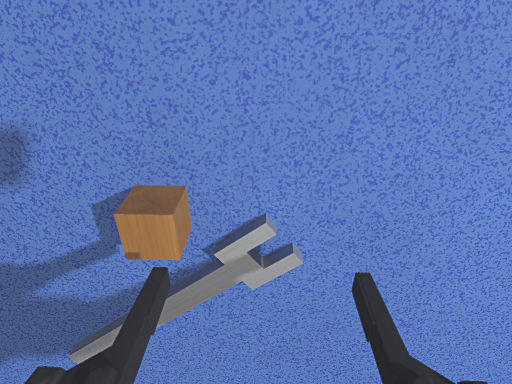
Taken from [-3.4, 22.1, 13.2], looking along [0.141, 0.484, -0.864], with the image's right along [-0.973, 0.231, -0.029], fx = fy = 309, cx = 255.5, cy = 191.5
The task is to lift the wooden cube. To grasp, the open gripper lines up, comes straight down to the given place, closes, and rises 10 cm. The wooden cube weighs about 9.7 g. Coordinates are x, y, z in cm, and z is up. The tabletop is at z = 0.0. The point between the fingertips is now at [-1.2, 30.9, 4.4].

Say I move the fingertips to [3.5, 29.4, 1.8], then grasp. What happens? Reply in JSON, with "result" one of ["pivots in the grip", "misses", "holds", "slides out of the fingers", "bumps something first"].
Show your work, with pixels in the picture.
Open fingertips: [77, 227] and [232, 231]
Their height above the table: 1.8 cm
Way in: clear.
The fingers overlap it by 0.7 cm from their tips.
Width at the pads: 2.4 cm
Once gripped, the pads press on it head-on.
Weight: about 9.7 g
Center of mass: [157, 221], 0.0 cm horizontally from the middle of where it's gripped
The pads can hold that.
Answer: {"result": "holds"}
